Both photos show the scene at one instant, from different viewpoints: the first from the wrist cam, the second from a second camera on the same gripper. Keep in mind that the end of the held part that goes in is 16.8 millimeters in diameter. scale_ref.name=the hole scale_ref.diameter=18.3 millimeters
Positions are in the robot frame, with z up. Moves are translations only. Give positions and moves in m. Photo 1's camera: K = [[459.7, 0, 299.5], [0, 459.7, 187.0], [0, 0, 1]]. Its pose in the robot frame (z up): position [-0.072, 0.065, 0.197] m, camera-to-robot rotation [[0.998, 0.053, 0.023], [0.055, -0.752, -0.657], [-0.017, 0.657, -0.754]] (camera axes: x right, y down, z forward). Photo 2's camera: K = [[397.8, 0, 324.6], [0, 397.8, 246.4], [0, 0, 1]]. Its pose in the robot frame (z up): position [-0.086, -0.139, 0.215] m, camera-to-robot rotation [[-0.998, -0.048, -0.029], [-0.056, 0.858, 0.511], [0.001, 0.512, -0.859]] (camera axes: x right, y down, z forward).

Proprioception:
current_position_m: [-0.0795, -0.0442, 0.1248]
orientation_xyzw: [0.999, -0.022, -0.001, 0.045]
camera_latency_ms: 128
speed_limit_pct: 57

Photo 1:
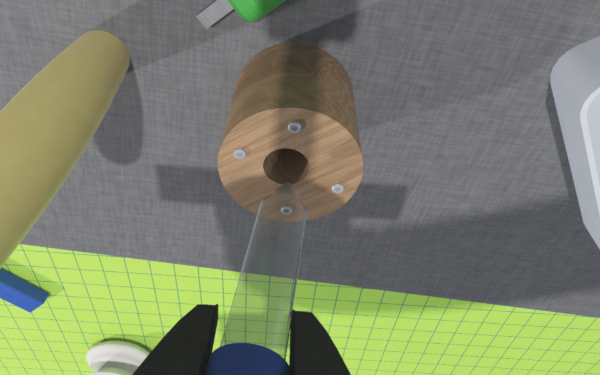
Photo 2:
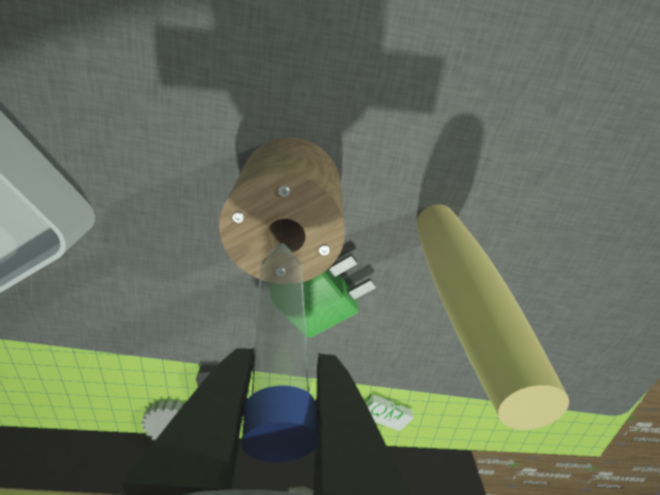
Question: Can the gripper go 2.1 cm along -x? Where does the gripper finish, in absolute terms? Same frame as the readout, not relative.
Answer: [-0.1005, -0.0442, 0.1248]
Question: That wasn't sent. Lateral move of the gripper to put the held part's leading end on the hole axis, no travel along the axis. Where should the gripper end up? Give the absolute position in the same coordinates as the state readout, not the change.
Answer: [-0.0806, -0.0434, 0.1248]
